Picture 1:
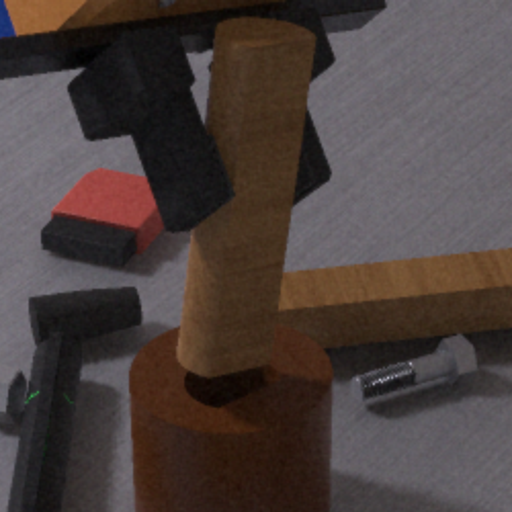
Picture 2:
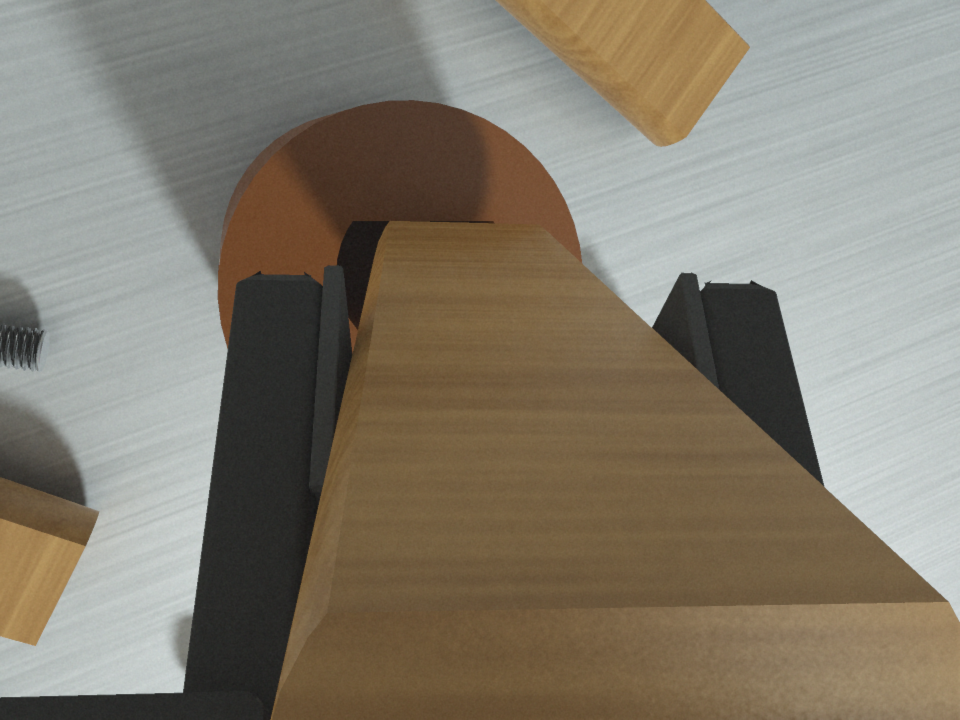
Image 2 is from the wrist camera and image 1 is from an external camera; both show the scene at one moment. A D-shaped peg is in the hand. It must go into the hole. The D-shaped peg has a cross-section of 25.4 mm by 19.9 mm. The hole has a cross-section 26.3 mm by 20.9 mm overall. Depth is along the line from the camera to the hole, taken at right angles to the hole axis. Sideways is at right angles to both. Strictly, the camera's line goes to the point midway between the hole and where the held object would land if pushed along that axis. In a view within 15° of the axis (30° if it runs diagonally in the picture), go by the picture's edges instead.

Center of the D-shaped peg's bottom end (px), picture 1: (223, 360)
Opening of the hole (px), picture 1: (232, 381)
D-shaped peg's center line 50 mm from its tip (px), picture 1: (246, 184)
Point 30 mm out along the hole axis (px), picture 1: (231, 287)
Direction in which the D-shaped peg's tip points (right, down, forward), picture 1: [-0.09, 0.86, 0.51]
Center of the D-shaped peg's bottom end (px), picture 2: (463, 274)
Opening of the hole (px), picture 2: (424, 272)
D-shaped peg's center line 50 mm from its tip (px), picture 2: (503, 395)
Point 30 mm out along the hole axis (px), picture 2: (482, 310)
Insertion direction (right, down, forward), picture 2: [-0.29, -0.25, 0.93]
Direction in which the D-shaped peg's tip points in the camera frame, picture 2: [-0.08, -0.30, 0.95]
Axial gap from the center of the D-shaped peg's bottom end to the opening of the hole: 9.0 mm
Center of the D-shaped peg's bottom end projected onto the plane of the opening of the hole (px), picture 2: (448, 265)
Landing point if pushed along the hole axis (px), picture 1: (223, 387)

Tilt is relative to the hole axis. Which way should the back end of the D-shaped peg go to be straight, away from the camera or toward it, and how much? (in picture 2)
Away from the camera, 9 degrees.

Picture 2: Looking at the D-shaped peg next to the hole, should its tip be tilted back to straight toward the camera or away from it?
Its tip should be tilted back toward the camera.

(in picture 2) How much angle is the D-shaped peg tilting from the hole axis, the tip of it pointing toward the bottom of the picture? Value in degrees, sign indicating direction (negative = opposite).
-9

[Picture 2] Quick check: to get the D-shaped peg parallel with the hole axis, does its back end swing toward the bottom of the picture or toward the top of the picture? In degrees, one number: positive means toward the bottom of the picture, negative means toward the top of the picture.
-9

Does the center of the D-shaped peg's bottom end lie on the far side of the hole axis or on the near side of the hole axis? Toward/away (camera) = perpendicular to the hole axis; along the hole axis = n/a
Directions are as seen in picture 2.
Far side

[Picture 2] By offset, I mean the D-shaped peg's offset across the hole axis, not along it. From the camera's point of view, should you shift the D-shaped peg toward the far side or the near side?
The near side
